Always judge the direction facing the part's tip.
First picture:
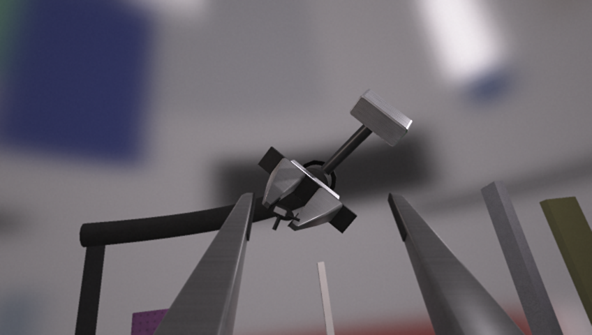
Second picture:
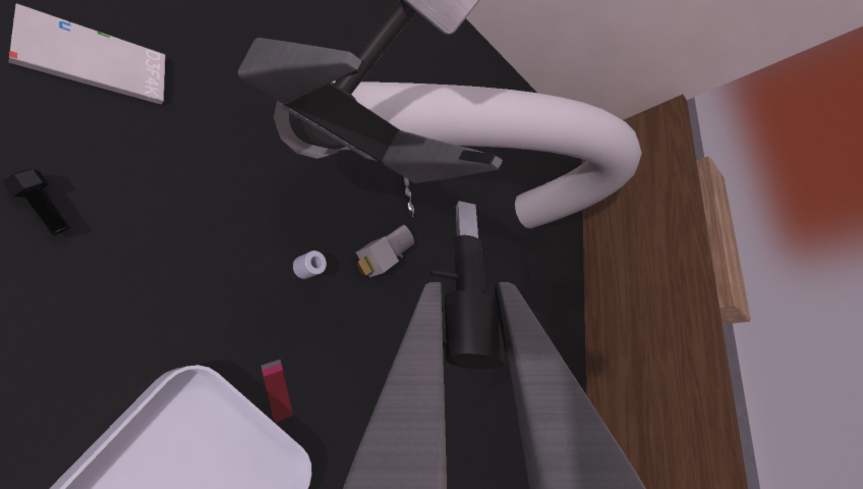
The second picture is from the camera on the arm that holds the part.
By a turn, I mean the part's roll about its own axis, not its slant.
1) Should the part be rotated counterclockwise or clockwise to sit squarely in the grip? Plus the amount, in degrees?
clockwise, 16°
